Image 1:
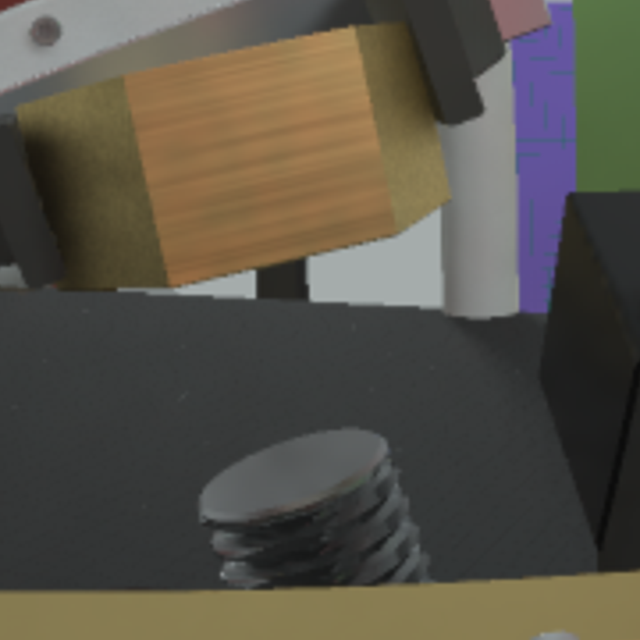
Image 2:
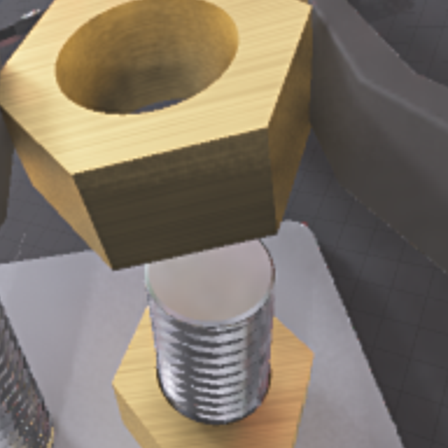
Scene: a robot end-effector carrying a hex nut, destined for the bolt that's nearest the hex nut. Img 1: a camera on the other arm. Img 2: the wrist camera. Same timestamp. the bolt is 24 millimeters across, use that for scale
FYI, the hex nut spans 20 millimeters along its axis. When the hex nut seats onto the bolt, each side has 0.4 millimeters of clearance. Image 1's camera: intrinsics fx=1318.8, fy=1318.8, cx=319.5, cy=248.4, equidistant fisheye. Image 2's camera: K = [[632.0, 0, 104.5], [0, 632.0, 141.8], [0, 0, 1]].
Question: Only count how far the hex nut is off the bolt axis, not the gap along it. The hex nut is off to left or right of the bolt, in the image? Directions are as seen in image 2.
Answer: Left
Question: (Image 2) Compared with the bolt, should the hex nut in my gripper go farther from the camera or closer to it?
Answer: It should go closer to the camera.
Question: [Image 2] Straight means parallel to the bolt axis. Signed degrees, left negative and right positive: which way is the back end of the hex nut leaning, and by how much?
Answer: -6°
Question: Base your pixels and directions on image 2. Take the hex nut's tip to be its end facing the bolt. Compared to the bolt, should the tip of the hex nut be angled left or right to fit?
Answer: Left.
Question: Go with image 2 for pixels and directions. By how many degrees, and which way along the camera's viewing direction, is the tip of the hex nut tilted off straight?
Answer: 3° away from the camera
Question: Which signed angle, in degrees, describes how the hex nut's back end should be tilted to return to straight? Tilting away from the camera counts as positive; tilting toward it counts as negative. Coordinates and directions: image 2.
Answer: +3°
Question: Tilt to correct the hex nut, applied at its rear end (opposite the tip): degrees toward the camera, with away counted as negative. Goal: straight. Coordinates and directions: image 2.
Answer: -3°
